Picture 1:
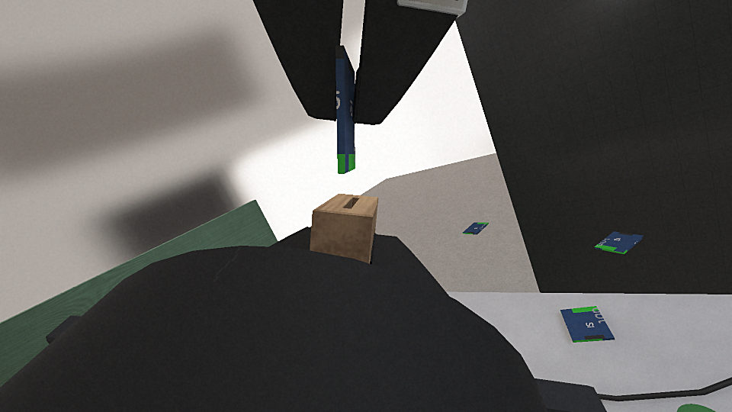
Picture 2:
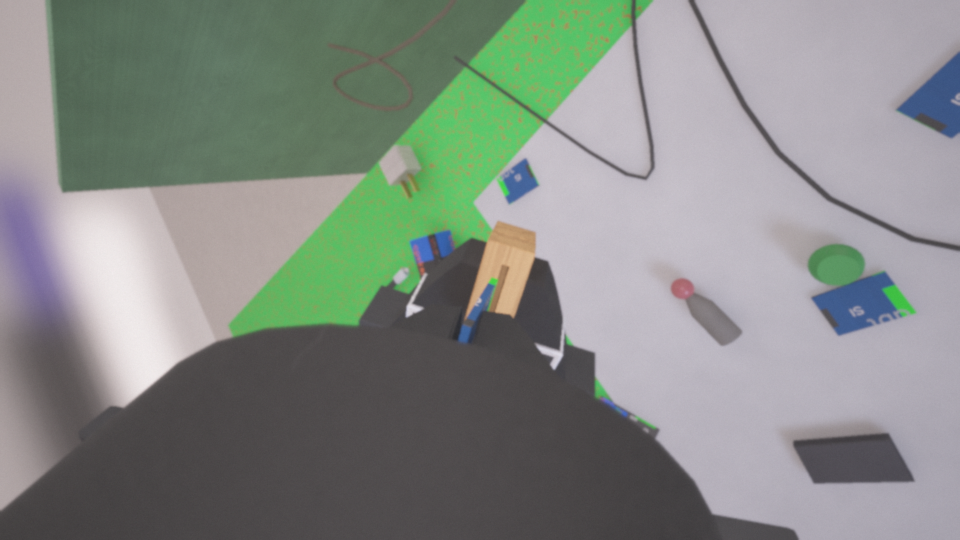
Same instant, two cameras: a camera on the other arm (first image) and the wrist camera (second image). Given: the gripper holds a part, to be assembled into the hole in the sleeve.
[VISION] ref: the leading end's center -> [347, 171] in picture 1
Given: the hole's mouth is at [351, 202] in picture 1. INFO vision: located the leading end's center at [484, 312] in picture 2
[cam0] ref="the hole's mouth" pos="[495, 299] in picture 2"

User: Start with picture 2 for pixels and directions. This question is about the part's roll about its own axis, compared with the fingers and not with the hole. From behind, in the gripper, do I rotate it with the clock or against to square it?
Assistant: against
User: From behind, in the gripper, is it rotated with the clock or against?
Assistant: with
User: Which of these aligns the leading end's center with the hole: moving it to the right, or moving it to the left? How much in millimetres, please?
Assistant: right, 2.1 mm
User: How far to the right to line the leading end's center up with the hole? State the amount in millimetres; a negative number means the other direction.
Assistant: +2.1
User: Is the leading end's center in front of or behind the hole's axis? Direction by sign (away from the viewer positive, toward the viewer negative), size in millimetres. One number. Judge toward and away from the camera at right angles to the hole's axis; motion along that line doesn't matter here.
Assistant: +1.2
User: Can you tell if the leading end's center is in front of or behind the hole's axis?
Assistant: behind
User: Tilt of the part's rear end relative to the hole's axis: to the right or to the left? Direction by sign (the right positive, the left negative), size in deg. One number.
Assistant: -5
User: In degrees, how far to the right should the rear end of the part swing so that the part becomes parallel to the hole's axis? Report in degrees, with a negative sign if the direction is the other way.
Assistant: +5
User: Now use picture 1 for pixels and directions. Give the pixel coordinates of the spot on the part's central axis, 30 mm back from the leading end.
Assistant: [346, 67]
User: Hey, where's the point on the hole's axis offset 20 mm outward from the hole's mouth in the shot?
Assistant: [357, 137]
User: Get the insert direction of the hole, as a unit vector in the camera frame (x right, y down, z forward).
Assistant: [-0.09, 0.98, 0.16]
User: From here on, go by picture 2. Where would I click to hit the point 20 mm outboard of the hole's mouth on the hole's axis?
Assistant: [487, 326]
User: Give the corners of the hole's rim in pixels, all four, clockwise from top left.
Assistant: [502, 264], [509, 266], [488, 331], [481, 329]
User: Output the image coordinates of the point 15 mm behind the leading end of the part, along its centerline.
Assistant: [472, 335]
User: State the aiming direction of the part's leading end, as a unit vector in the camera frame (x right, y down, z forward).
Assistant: [0.23, -0.31, 0.92]
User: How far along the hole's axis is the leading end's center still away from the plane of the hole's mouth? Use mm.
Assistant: 9.6 mm
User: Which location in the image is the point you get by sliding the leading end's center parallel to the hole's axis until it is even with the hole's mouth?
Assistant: [488, 300]
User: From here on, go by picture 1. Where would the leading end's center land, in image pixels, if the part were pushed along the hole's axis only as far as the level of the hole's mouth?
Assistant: [345, 201]
